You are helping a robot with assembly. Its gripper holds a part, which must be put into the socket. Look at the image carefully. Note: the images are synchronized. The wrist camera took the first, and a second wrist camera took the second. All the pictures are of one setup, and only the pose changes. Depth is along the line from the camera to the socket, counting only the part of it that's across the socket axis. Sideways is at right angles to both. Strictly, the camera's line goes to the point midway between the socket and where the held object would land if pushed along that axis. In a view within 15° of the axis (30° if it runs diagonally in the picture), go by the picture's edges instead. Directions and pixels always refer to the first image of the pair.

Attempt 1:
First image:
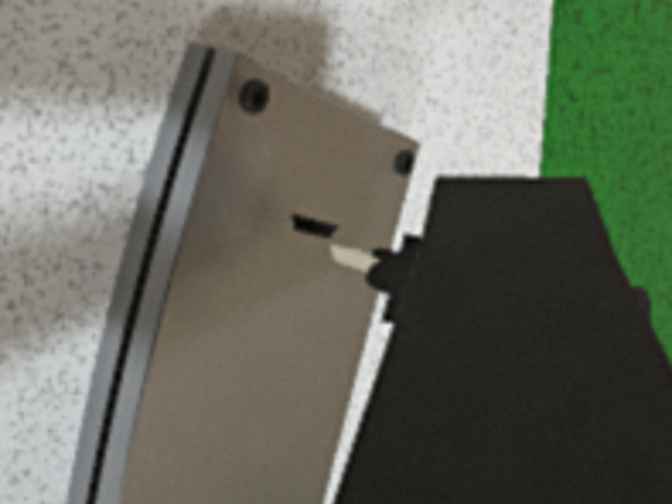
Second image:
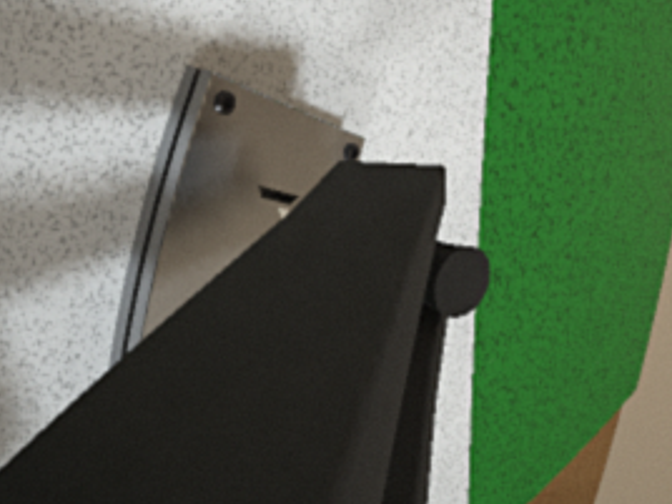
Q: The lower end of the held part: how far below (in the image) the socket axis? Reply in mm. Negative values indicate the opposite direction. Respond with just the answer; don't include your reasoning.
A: 3
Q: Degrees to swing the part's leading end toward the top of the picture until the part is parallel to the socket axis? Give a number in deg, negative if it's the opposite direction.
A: 0
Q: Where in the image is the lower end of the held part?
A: [354, 256]
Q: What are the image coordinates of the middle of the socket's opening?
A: [314, 227]
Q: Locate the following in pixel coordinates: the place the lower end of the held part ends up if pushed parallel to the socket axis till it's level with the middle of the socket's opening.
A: [303, 239]

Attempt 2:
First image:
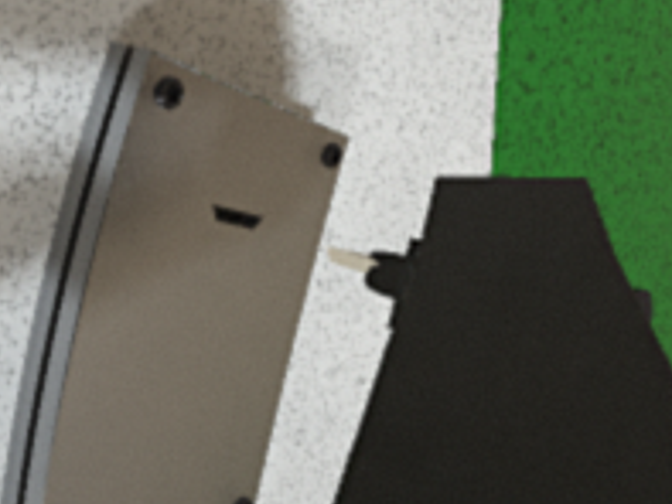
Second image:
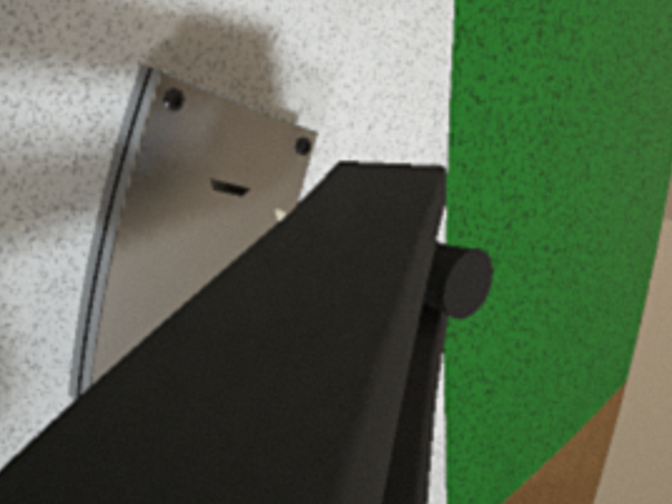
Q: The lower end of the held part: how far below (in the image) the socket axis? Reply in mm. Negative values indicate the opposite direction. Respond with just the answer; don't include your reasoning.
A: 0
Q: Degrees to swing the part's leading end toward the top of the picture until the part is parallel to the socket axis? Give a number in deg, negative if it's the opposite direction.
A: 0
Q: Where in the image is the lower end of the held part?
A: [348, 257]
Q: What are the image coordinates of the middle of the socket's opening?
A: [237, 218]
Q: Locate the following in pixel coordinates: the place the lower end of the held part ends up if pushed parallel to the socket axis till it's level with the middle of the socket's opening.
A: [237, 218]

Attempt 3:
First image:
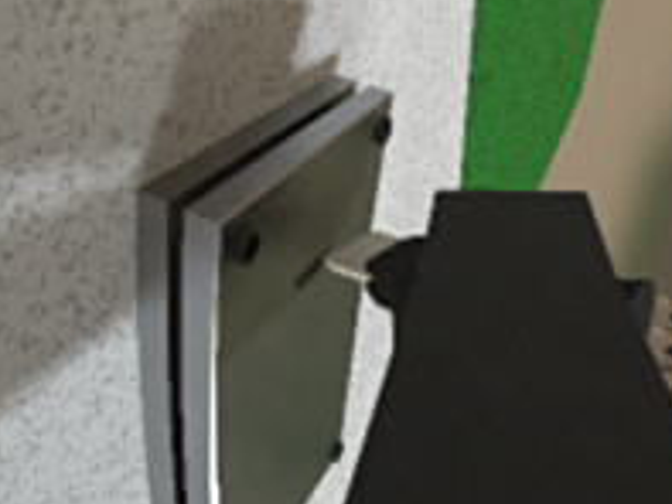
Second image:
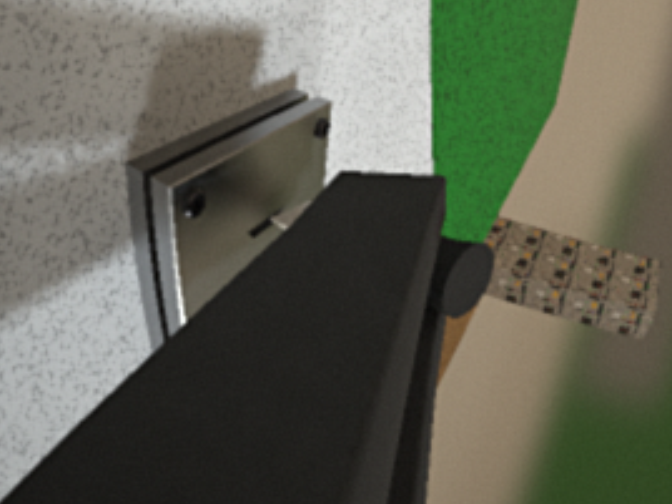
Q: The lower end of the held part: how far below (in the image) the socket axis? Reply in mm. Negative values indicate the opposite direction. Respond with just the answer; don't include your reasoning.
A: -5
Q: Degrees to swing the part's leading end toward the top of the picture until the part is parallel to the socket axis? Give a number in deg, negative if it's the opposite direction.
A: 1
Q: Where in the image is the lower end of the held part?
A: [348, 251]
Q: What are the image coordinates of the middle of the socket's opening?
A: [313, 268]
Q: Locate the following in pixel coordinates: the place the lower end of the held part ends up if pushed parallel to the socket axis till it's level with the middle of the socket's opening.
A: [331, 245]

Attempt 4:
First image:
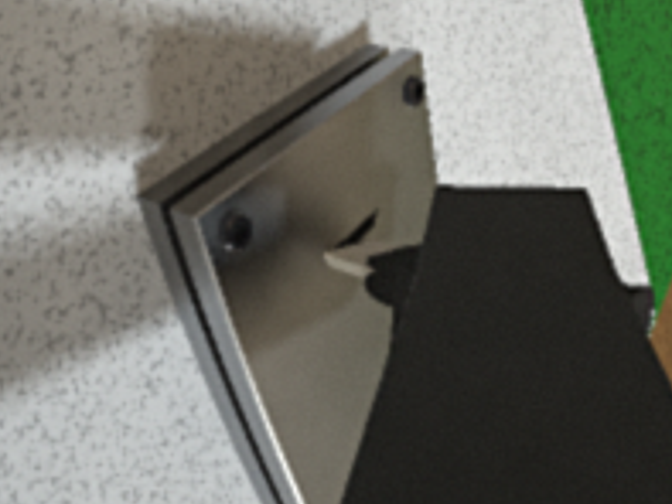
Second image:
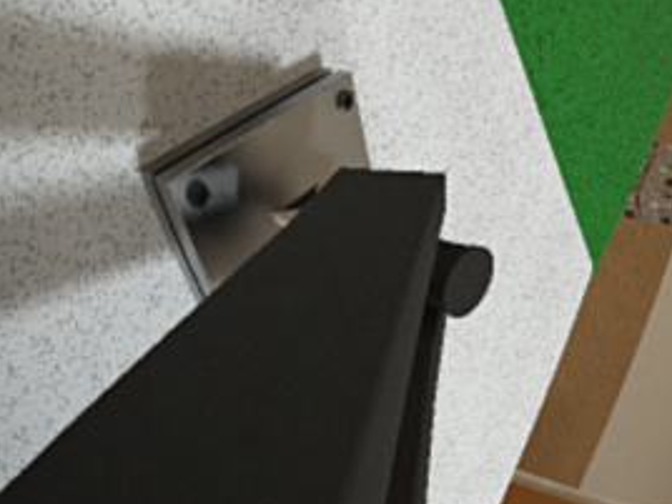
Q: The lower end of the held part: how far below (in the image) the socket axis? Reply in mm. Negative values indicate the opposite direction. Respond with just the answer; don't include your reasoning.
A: 3
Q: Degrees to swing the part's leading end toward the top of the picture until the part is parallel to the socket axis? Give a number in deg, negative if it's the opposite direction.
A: -1
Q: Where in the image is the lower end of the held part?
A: [347, 253]
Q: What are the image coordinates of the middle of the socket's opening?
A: [355, 236]
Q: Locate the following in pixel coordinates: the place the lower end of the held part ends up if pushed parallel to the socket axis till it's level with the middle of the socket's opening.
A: [346, 253]
